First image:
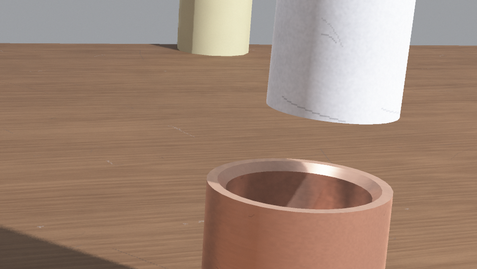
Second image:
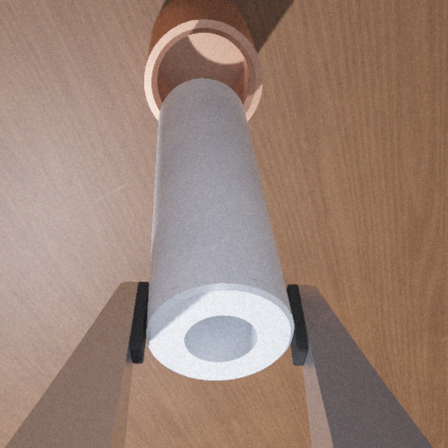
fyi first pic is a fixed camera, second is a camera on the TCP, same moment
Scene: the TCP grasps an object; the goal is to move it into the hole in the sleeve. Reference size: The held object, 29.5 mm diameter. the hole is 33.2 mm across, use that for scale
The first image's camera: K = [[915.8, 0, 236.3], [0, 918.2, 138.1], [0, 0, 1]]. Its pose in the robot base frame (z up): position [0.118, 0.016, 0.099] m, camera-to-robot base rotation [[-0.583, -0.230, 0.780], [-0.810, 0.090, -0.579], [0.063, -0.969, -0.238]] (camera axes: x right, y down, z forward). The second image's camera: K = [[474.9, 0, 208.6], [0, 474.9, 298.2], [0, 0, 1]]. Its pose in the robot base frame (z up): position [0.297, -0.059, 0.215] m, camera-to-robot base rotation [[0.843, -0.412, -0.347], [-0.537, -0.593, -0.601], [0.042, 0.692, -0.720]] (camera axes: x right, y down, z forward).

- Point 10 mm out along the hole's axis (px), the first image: (303, 140)
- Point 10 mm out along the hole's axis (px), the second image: (204, 96)
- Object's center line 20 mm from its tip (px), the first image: (343, 17)
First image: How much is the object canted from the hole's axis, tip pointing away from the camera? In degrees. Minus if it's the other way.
-0.7
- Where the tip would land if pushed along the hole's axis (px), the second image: (200, 102)
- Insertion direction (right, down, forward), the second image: [-0.04, -0.69, 0.72]
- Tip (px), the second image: (202, 123)
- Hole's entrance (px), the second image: (203, 86)
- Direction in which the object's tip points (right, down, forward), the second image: [-0.05, -0.71, 0.70]
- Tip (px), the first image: (332, 108)
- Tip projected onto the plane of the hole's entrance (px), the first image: (325, 185)
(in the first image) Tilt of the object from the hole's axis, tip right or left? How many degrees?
Left, 1.7 degrees
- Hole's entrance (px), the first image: (299, 183)
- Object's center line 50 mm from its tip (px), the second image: (209, 209)
